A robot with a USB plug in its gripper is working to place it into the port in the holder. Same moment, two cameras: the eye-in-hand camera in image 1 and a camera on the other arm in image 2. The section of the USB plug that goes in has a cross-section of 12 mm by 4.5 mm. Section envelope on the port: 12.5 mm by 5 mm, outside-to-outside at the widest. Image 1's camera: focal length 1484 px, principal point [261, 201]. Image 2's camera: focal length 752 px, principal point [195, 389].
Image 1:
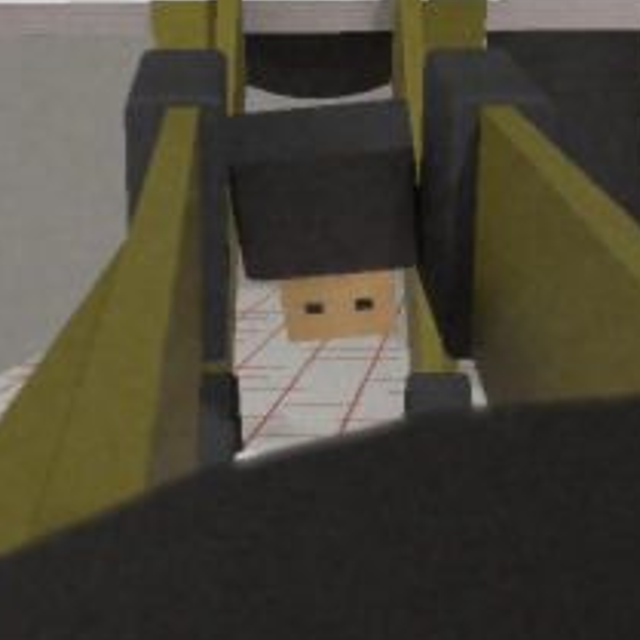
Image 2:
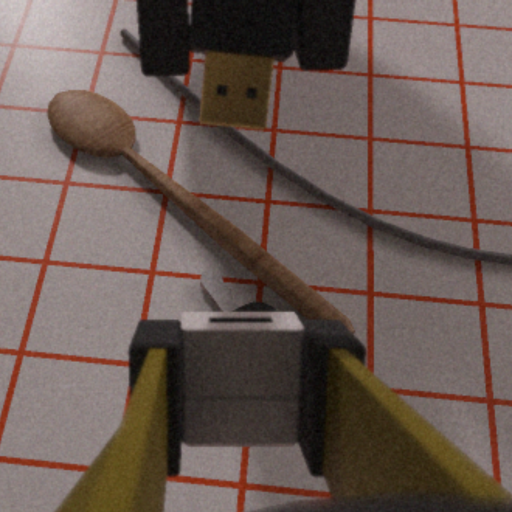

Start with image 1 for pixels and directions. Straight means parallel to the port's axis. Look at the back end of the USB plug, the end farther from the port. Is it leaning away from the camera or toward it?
Toward it

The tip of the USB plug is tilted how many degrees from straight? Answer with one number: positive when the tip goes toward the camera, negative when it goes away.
-2°

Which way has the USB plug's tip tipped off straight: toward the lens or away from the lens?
Away from the lens, by 2°.

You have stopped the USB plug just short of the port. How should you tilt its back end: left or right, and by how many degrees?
Right, 5°

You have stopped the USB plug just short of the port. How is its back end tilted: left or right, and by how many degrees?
Left, 5°

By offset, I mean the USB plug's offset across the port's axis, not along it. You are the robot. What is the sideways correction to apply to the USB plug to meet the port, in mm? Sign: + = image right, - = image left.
-2 mm

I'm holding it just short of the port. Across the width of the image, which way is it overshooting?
To the right.
